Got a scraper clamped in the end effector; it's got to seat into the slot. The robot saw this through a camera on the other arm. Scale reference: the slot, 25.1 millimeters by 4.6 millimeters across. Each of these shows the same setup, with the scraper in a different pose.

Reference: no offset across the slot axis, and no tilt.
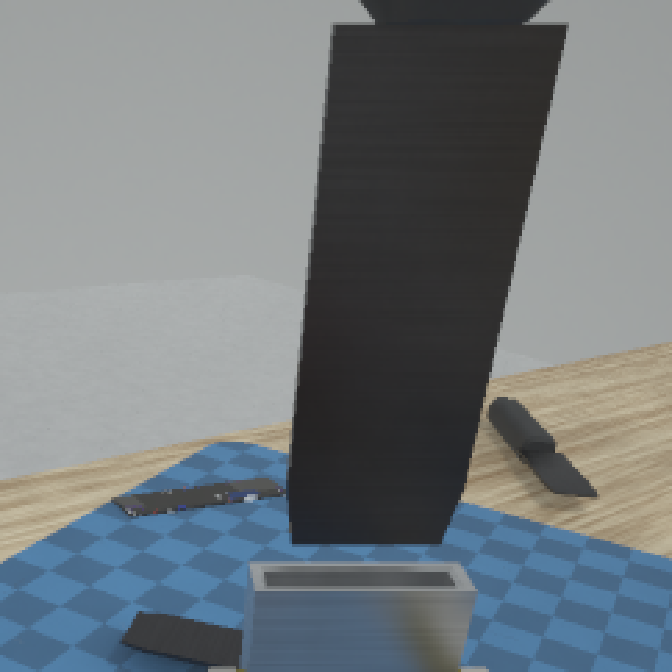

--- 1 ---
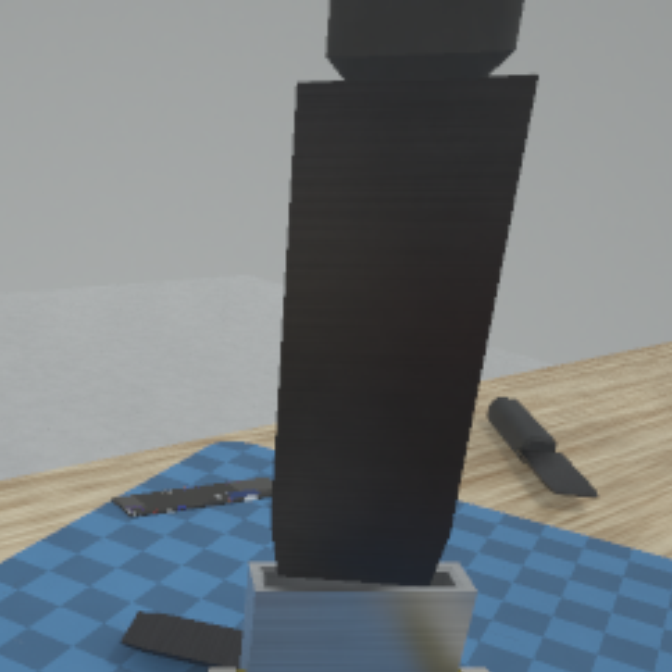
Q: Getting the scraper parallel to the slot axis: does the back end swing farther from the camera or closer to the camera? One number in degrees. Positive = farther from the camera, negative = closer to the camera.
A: 1
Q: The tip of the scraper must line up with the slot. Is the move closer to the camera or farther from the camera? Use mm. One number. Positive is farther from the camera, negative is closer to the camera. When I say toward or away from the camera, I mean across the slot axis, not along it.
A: 2
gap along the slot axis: 0 mm

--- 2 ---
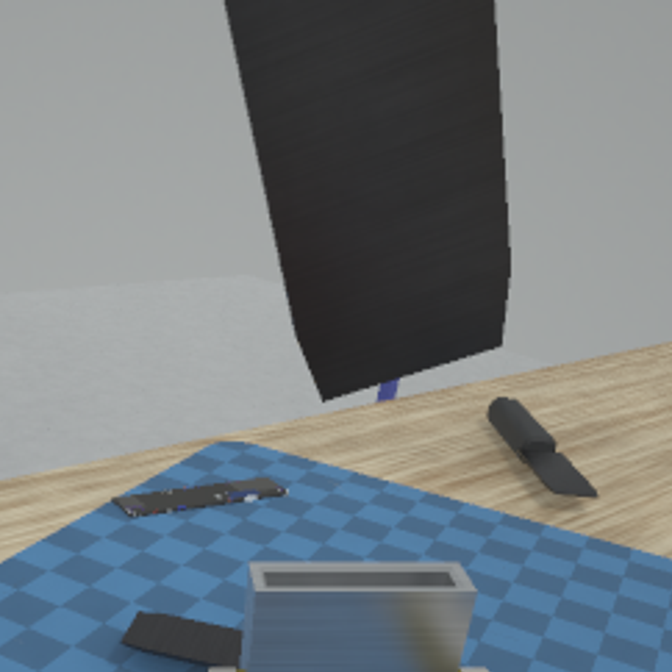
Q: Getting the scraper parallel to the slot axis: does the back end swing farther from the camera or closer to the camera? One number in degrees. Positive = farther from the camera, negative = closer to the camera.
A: 9
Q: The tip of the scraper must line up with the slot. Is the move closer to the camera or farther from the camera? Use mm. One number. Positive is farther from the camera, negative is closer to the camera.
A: 6
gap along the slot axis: 29 mm

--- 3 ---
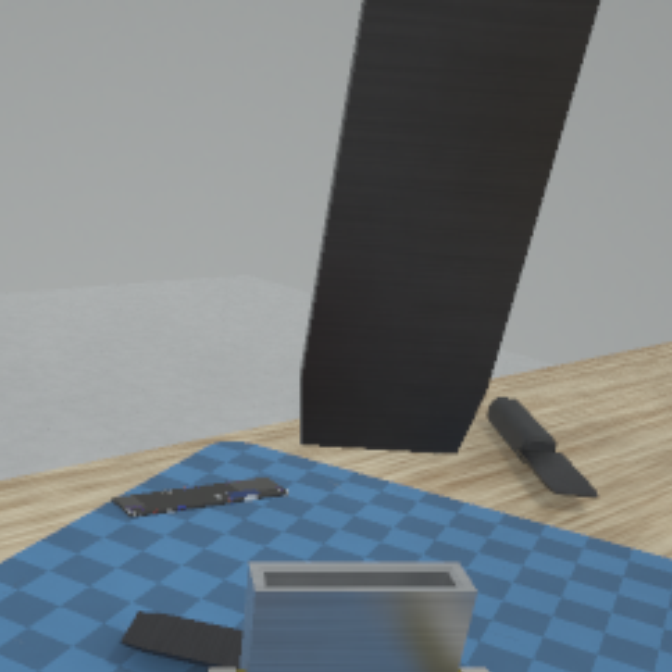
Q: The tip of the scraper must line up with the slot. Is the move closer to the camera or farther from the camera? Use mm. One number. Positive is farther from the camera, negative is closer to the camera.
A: -1
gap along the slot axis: 17 mm

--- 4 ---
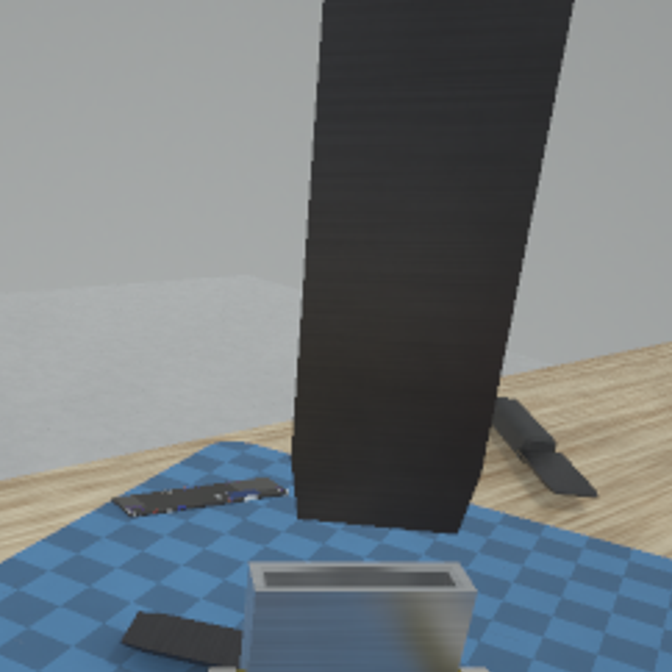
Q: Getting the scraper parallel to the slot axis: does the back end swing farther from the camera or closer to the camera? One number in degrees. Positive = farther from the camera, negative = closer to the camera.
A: -1
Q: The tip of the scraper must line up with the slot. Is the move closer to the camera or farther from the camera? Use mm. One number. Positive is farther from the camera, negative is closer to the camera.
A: 3
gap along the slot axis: 9 mm

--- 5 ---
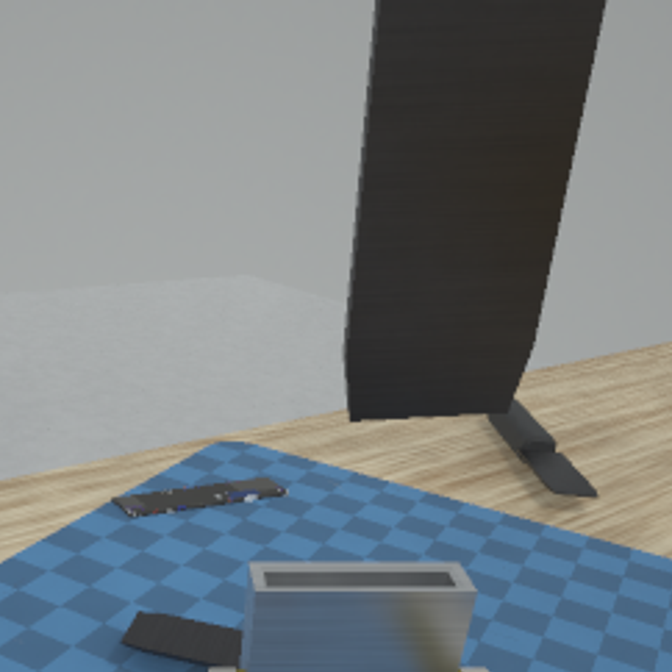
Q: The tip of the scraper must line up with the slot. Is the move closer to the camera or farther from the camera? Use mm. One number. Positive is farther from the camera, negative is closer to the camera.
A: -4
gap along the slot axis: 21 mm

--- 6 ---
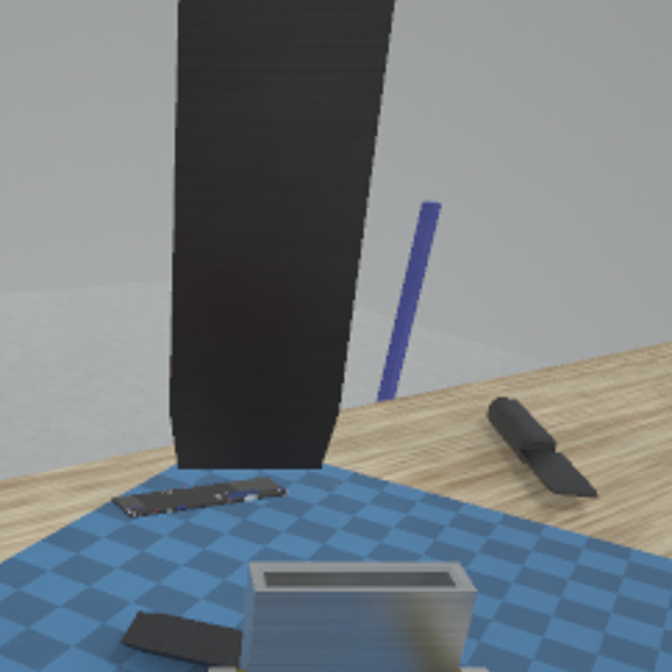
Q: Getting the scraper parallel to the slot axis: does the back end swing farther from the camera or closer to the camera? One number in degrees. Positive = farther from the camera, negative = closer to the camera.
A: 1
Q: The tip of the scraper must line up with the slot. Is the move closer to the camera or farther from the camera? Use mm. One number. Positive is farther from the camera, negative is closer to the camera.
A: -7
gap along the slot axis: 11 mm

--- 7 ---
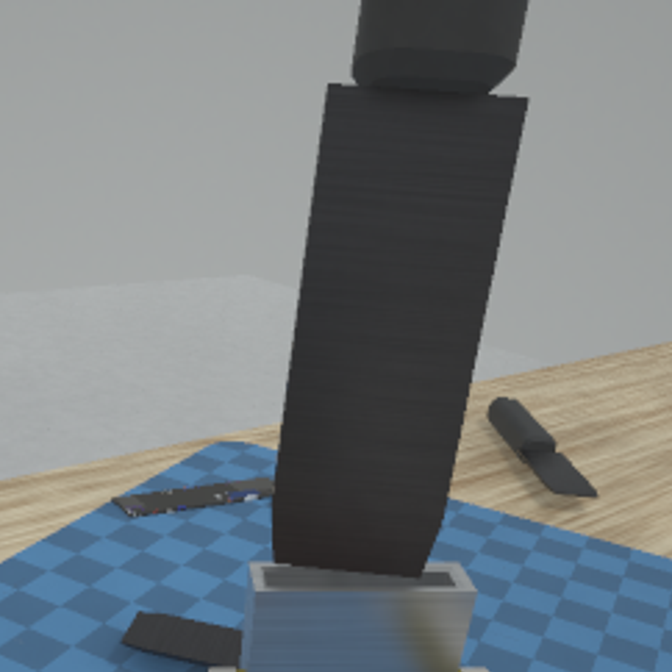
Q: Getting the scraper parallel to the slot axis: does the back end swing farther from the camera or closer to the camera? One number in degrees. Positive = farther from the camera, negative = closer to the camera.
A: -15
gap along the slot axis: 1 mm
